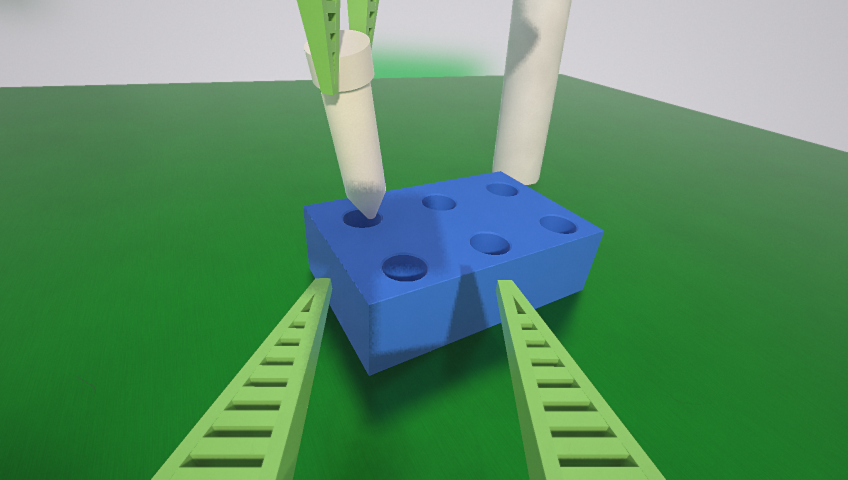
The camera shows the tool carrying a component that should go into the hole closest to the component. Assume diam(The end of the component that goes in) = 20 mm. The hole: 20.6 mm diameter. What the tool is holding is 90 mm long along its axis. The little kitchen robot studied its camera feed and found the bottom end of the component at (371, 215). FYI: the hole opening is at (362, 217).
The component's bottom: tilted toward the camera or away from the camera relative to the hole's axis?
Away
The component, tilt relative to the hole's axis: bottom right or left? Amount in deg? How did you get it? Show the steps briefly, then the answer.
Bottom at (371, 215)
50 mm back along its center line: (355, 135)
If it were straight, that would be at (371, 122)
The difference has a component of 15.9 px left
At about 2.23 px/mm, that's 15.9 / 2.23 = 7.1 mm
Its top leans asin(7.1 / 50) = 8° that way, so its bottom points right
Final answer: Right, 8 degrees
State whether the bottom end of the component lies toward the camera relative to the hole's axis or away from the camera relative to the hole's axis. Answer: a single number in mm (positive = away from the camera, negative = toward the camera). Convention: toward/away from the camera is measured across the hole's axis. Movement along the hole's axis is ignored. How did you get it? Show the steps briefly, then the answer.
Bottom at (371, 215), hole at (362, 217)
Gap along the axis ≈ 1.7 mm
Pushed straight in, it lands at (371, 218)
Its miss has a component of 1.3 px toward the camera
Scale that way ≈ 0.92 px/mm
Offset = 1.3 / 0.92 = 1.4 mm
Final answer: -1.4
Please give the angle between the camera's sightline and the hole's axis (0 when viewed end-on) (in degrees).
61 degrees
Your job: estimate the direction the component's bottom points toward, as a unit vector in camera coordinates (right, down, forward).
[0.04, 0.66, 0.75]
